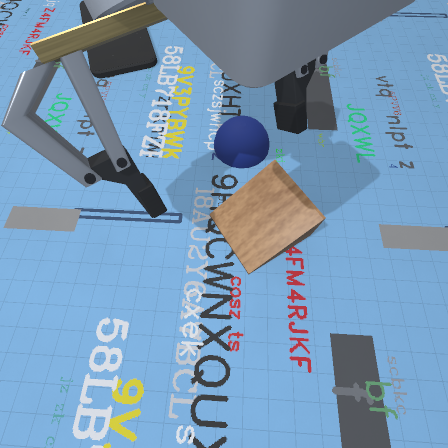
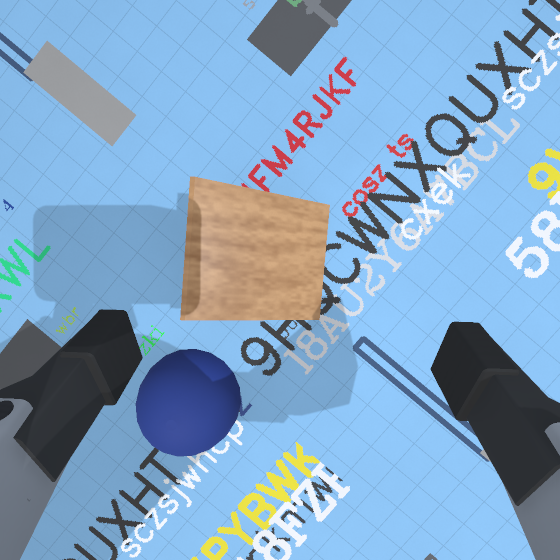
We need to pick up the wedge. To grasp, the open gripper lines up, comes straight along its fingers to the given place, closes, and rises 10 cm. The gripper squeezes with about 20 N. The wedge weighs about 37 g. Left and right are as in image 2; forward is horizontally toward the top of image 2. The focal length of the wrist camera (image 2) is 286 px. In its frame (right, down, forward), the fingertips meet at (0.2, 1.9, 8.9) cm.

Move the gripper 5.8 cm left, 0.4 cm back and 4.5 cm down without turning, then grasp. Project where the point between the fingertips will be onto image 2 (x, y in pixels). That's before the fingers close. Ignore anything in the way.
(163, 324)

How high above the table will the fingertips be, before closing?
1.2 cm

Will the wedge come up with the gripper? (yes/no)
no

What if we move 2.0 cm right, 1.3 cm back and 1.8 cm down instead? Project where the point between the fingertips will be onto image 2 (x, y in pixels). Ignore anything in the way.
(339, 363)

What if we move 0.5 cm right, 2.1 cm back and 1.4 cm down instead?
(298, 389)

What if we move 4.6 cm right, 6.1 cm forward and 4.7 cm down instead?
(386, 185)
